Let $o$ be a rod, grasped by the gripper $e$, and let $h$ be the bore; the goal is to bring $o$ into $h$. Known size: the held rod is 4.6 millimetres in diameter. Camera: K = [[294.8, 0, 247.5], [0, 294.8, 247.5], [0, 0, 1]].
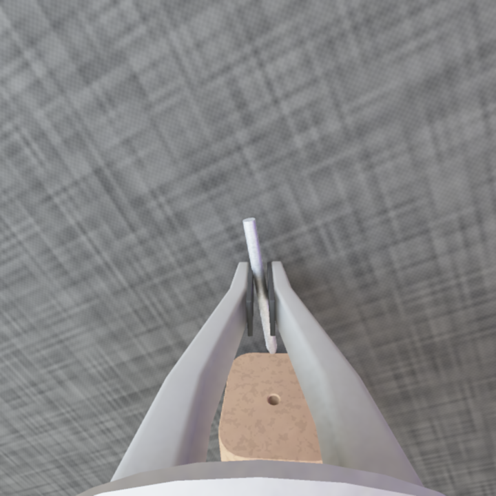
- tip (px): (272,351)
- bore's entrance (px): (273,399)
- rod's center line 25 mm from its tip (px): (264,304)
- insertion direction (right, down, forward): [0.04, 0.93, 0.38]
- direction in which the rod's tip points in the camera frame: [0.17, 0.91, 0.37]

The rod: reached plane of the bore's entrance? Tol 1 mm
no
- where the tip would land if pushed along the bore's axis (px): (273,378)

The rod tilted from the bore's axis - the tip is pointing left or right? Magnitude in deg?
8° right

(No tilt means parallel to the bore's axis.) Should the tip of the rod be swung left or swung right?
It should be swung left.

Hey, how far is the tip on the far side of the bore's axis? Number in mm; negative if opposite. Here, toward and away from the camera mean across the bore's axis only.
11.2

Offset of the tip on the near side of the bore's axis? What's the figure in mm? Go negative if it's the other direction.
-11.2

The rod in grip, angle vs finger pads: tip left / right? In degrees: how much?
8° right
